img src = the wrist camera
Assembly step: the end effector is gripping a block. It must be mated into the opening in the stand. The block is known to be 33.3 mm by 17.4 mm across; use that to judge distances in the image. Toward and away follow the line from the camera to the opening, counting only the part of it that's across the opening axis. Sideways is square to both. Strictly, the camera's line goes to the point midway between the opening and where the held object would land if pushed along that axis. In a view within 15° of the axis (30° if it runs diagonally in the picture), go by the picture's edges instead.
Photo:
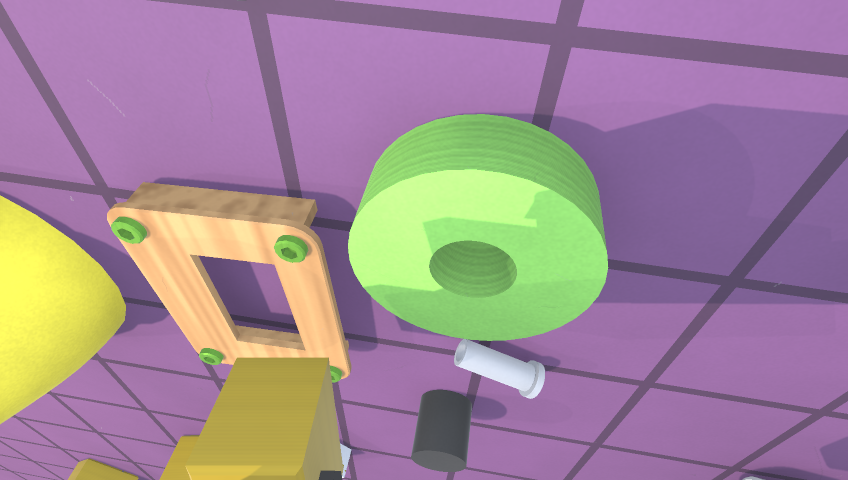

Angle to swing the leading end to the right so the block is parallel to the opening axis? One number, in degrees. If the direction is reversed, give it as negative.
1

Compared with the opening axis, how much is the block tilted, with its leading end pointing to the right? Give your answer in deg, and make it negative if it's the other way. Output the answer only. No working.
-1

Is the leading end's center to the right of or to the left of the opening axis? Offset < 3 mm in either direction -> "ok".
Right

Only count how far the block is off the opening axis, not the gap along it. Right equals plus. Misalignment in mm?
17.6 mm

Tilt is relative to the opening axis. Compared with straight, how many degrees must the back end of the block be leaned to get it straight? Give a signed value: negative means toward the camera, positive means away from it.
+19°

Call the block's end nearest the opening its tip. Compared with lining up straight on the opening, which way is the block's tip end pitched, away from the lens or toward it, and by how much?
Away from the lens, 19°

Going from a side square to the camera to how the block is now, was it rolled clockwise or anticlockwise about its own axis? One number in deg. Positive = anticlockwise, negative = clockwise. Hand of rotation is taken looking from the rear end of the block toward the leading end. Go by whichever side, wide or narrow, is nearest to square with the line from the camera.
18

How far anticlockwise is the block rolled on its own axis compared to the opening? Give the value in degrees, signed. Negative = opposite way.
1
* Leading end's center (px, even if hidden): [295, 414]
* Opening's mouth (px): [253, 307]
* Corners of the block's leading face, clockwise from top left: [244, 357], [325, 357], [339, 462], [270, 462]
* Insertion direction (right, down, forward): [0.16, -0.72, 0.68]
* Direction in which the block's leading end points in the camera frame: [0.00, -0.49, 0.87]
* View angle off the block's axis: 51°
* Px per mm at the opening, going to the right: 4.3
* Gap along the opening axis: 23.3 mm
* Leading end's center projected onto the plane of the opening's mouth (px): [328, 320]
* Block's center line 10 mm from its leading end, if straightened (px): [278, 463]
